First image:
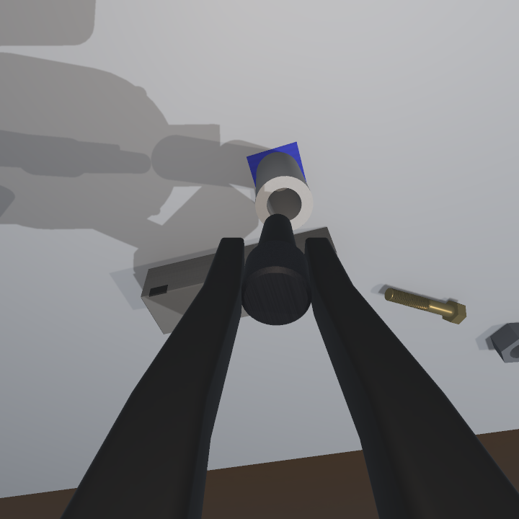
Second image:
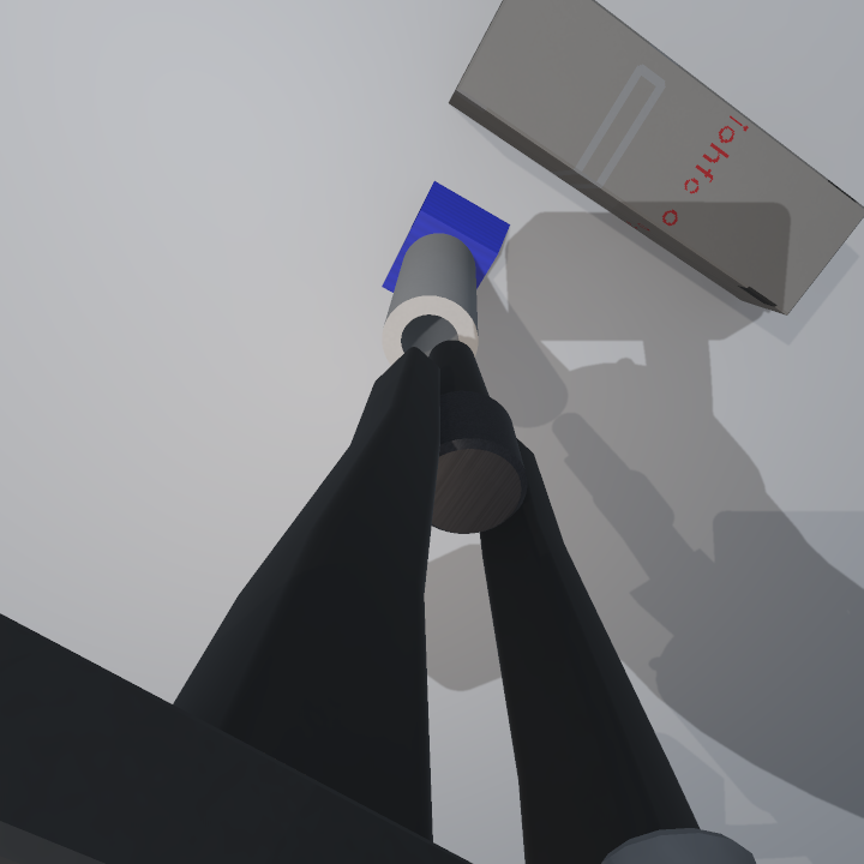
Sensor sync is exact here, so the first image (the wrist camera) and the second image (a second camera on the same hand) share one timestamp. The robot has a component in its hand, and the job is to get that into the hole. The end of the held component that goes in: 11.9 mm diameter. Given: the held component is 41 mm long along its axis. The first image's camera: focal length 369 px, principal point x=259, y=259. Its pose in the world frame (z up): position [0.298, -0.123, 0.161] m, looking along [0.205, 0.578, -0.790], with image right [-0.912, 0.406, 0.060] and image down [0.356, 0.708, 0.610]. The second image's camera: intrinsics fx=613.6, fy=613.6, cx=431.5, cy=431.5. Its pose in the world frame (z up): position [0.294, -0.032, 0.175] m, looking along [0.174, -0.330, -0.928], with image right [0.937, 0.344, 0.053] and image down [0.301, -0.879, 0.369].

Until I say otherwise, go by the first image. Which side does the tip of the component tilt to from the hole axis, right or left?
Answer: Right

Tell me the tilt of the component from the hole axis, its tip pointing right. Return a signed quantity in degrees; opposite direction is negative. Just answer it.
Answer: 3.6

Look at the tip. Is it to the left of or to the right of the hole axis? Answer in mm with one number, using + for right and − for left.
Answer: -3.4

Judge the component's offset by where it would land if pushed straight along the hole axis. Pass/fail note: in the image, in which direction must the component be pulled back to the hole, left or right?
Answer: Right

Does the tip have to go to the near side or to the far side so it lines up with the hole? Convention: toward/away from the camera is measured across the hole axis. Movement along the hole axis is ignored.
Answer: Near side

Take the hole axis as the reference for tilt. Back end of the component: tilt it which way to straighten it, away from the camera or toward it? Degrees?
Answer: Toward the camera, 2.7°

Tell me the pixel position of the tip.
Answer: x=277, y=226

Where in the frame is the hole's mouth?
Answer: x=284, y=204

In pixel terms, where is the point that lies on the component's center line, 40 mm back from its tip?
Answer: x=275, y=297

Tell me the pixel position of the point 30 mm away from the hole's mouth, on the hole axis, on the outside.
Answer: x=290, y=237

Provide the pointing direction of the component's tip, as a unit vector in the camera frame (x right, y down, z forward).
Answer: [0.05, -0.49, 0.87]

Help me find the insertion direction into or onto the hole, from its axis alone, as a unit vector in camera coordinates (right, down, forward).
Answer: [0.00, -0.44, 0.90]

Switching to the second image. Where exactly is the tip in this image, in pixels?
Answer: x=451, y=361

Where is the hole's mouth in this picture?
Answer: x=429, y=341

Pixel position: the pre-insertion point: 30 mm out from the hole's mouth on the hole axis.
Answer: x=420, y=415

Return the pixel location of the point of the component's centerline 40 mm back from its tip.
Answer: x=467, y=488

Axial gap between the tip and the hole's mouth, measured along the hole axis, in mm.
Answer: 10.9 mm

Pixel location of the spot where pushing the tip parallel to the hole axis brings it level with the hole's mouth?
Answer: x=452, y=338

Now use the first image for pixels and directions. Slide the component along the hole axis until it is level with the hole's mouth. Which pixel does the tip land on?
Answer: x=276, y=215

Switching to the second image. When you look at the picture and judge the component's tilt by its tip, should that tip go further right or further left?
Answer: The tip should go further right.

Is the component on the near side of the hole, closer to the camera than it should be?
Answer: Yes

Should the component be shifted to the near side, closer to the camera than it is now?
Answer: No
